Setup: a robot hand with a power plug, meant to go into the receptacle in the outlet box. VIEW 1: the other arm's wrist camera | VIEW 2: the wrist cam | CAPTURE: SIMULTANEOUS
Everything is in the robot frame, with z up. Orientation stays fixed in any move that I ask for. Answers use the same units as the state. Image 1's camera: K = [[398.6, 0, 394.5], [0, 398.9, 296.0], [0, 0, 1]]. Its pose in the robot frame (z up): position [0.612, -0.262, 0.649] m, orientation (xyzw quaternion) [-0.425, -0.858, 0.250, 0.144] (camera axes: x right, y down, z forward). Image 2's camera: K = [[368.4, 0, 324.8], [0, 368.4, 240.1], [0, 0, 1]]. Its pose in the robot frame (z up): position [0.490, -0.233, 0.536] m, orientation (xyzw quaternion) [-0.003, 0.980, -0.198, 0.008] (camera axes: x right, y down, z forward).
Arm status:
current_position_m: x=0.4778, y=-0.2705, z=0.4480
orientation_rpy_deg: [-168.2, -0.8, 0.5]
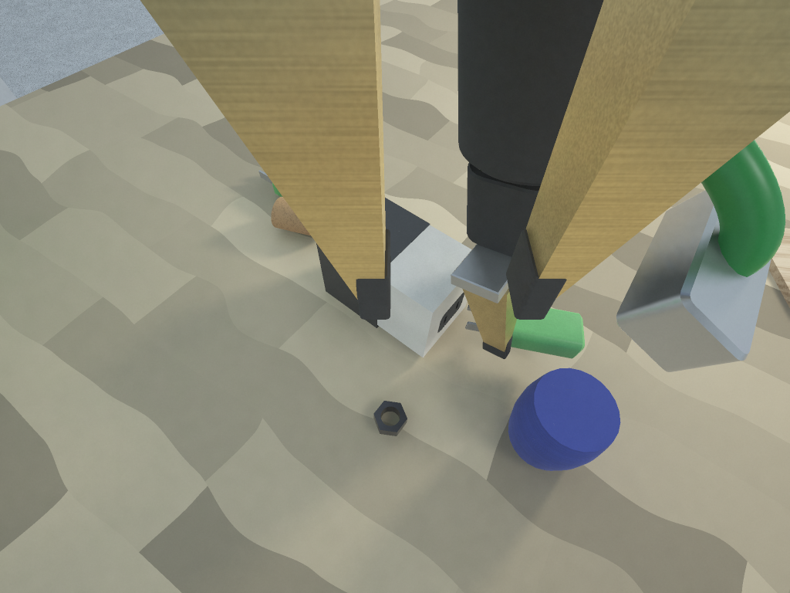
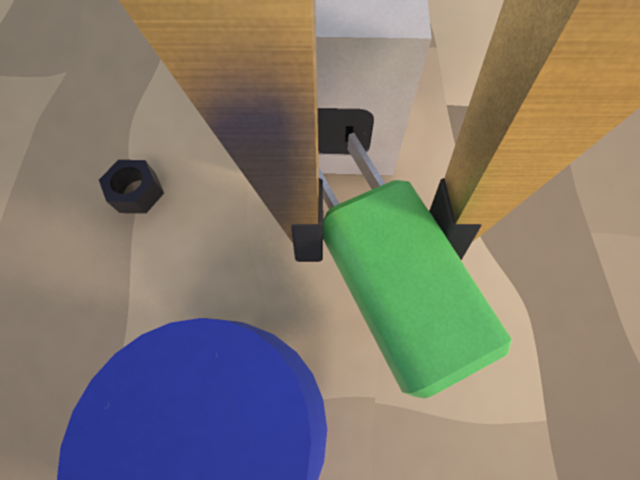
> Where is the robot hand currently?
x=0.4778, y=-0.2705, z=0.4480
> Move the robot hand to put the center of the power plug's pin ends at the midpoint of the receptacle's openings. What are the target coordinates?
x=0.4783, y=-0.2799, z=0.4425
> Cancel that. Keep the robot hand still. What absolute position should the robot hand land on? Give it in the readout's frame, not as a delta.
x=0.4778, y=-0.2705, z=0.4480
